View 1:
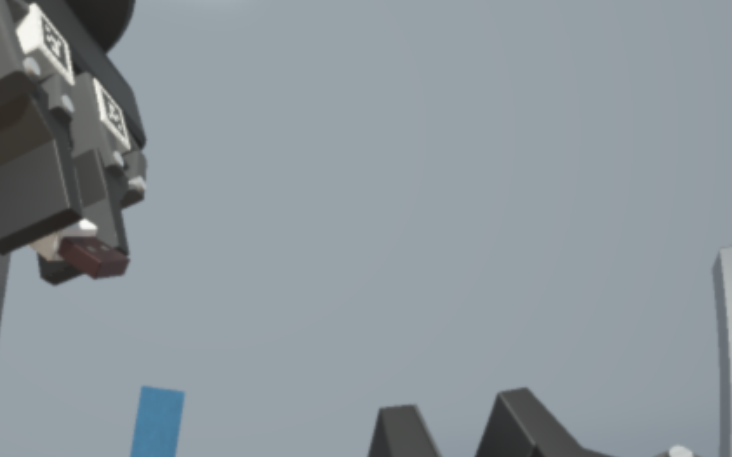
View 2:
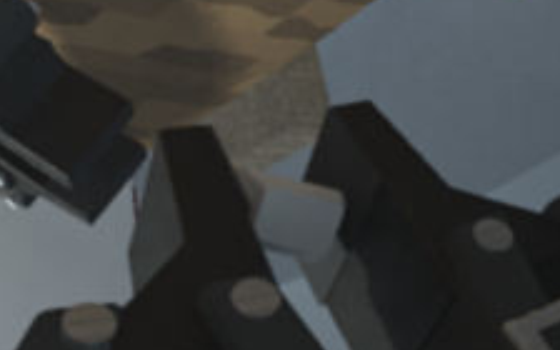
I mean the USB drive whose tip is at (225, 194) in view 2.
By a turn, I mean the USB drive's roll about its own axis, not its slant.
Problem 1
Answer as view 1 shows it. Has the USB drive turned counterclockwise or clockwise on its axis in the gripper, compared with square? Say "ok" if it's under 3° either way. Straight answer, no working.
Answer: Counterclockwise
